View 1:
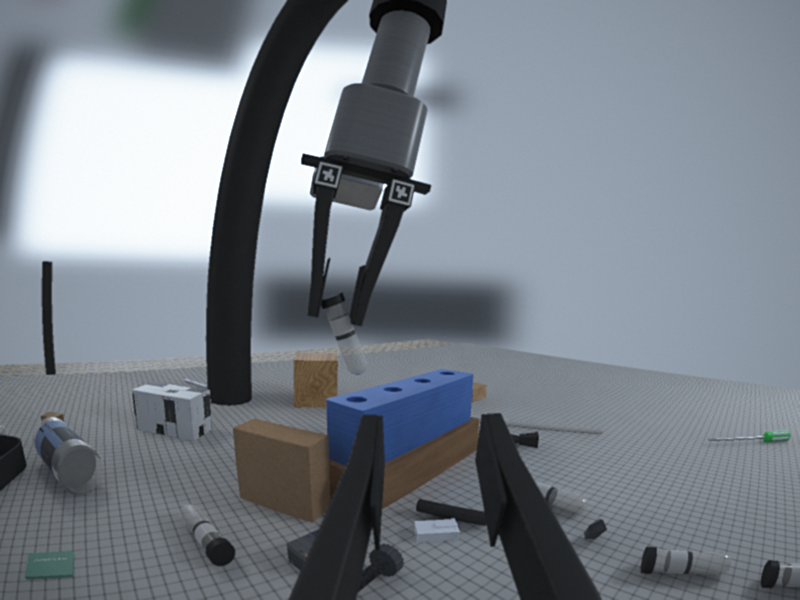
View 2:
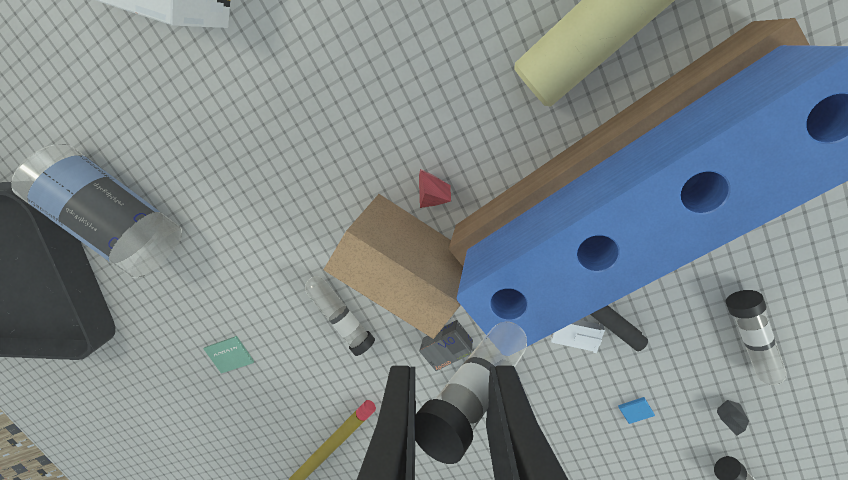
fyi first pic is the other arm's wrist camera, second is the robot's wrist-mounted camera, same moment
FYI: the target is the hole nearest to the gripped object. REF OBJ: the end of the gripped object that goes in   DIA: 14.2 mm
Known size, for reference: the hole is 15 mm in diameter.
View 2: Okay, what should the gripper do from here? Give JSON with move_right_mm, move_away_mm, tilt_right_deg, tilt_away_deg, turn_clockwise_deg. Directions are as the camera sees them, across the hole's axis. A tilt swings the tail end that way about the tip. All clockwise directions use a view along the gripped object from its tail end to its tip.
{"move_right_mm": -2.4, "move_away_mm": -0.2, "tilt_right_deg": 22, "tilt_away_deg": 1, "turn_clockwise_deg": 0}
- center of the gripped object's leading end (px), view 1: x=360, y=373
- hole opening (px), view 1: x=356, y=399
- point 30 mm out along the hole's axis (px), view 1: x=357, y=358
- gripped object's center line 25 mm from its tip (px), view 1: x=347, y=341
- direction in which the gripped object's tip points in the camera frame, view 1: [0.32, 0.93, 0.15]
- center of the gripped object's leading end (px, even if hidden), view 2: x=514, y=331
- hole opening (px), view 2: x=508, y=304
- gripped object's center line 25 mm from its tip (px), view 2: x=486, y=369
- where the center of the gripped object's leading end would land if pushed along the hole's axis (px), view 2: x=514, y=305
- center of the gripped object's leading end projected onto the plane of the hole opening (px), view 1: x=360, y=399
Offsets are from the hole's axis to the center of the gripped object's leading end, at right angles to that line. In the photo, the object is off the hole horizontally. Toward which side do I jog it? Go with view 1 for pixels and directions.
The left side
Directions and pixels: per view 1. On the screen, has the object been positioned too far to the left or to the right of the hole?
It has been positioned too far to the right.
